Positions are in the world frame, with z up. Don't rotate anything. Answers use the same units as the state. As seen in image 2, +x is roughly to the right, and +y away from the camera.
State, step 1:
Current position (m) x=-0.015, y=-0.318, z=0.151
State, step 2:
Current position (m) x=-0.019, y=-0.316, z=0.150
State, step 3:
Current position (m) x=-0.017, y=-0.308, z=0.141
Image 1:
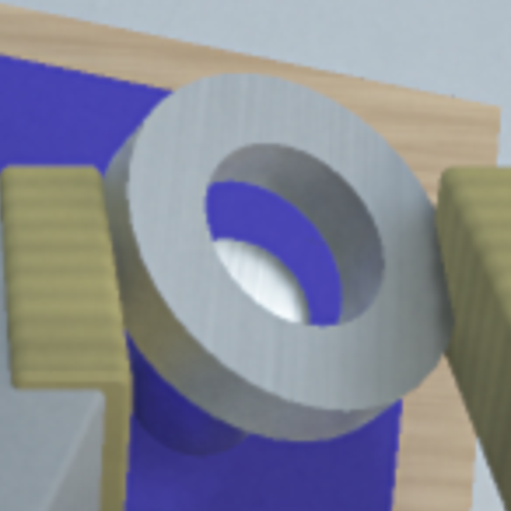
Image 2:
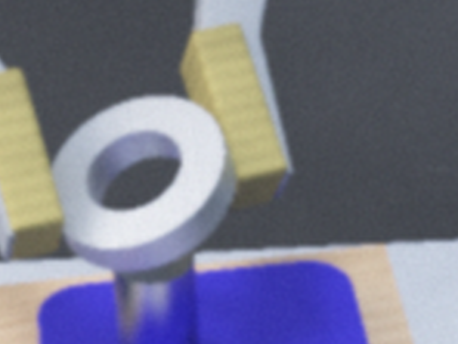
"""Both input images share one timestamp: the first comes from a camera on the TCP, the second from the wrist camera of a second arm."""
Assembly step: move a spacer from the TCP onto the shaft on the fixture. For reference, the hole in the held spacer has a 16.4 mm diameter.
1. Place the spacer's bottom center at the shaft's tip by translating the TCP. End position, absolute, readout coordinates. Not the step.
x=-0.017, y=-0.308, z=0.128
